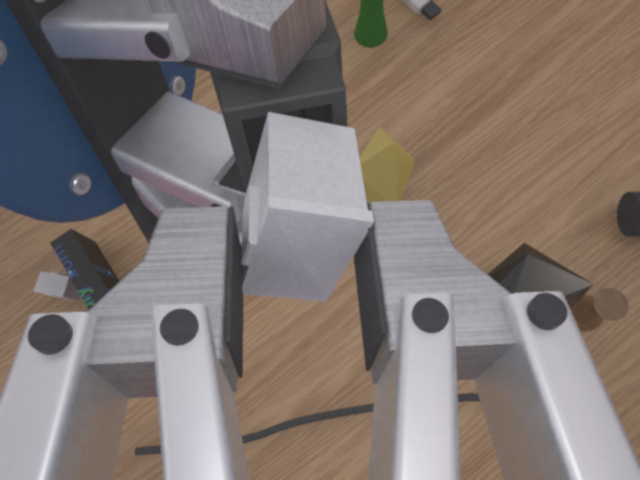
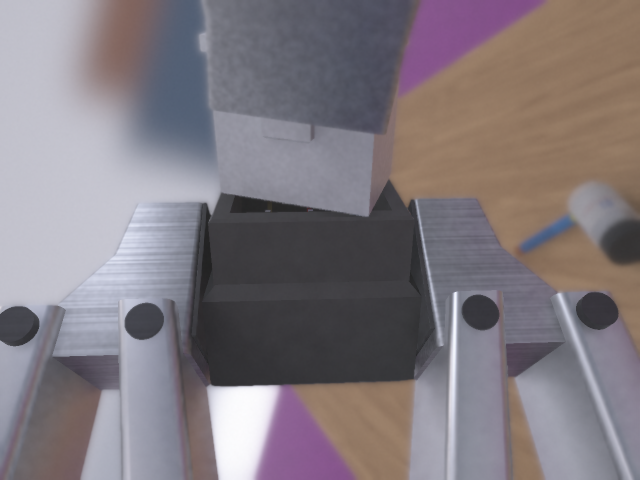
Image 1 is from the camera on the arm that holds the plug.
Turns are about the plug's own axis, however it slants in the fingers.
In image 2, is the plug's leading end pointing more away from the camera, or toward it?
away

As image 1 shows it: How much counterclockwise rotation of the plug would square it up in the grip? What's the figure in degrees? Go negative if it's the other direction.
15

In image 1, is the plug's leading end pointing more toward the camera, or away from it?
away
